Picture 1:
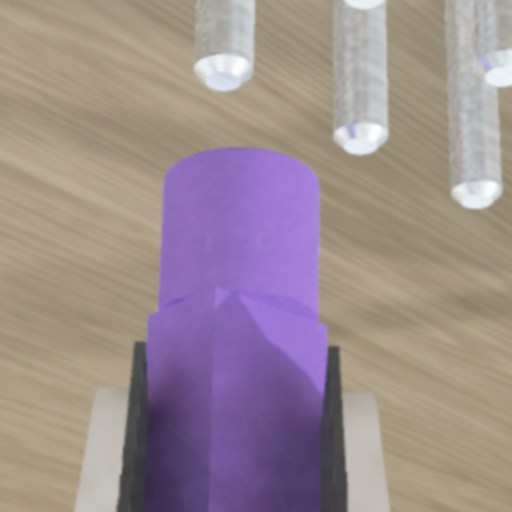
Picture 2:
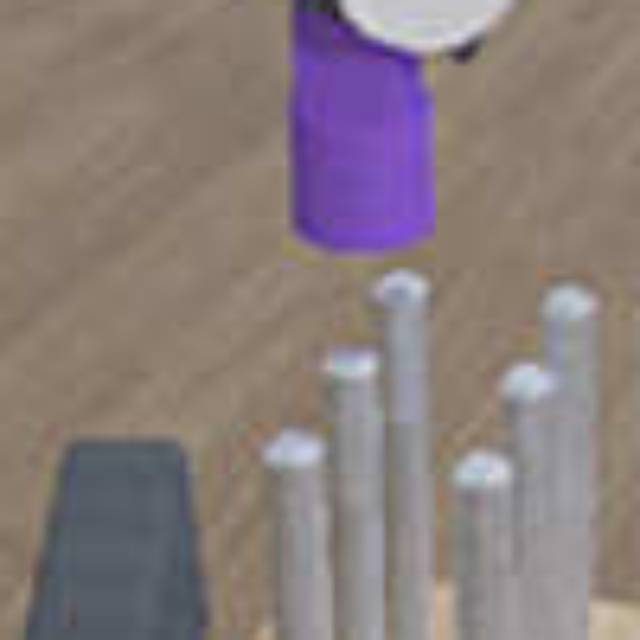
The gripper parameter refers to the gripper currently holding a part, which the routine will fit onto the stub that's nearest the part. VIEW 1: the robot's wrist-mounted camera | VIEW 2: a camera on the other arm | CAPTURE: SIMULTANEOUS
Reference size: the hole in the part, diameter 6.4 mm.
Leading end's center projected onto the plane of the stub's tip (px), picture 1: [243, 108]
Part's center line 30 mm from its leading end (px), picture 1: [234, 468]
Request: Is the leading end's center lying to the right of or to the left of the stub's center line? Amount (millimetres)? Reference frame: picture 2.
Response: Left, 4.0 mm
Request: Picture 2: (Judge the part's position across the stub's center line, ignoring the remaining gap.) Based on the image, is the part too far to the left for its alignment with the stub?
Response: Yes
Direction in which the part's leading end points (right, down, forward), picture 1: [0.02, -0.94, 0.33]
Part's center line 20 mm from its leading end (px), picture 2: [358, 57]
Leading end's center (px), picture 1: [241, 183]
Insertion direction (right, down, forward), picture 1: [0.02, -0.94, 0.33]
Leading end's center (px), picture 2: [363, 225]
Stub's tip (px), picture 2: [400, 279]
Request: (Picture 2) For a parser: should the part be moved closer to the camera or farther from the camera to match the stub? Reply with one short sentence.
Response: It should be moved farther from the camera.
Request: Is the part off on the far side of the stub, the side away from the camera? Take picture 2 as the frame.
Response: No
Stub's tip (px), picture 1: [223, 81]
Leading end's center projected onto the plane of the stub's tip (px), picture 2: [365, 295]
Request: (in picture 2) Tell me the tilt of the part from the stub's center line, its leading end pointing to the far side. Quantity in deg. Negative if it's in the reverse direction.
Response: 0
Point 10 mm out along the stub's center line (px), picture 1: [220, 170]
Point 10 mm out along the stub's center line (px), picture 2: [398, 199]
